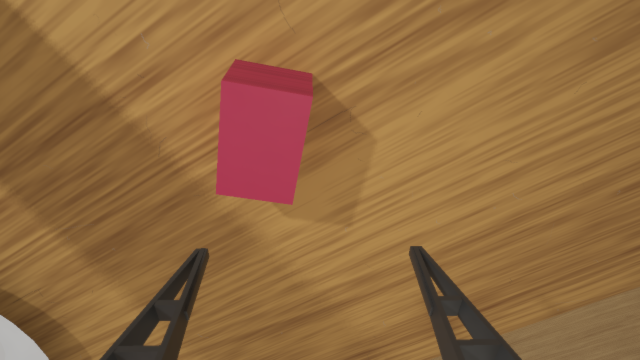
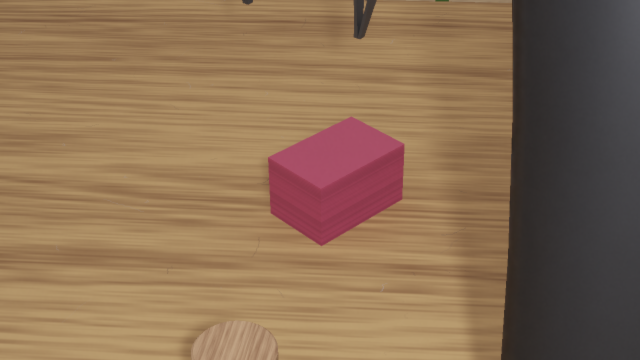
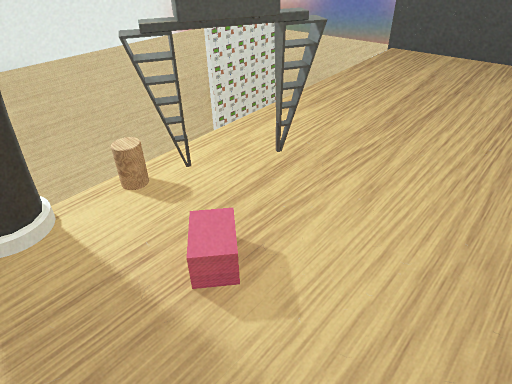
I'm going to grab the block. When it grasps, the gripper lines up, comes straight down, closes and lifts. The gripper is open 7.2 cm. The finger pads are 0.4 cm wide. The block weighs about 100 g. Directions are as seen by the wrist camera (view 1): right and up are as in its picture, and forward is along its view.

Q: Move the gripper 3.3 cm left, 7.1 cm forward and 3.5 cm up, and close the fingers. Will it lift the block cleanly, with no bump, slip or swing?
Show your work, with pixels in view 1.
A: Open fingertips: (189, 162) and (319, 162)
Their height above the table: 3.3 cm
Way in: clear.
The fingers overlap it by 0.6 cm from their tips.
Width at the pads: 4.4 cm
Once gripped, the pads press on it about 10° from head-on.
Weight: about 100 g
Center of mass: (264, 133), 1.2 cm horizontally from the middle of where it's gripped
The pads can hold that.
Answer: Yes

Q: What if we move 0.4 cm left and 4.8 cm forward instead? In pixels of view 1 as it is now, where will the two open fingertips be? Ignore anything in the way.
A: (229, 232) and (376, 231)

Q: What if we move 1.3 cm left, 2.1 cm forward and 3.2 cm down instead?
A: (192, 319) and (365, 316)
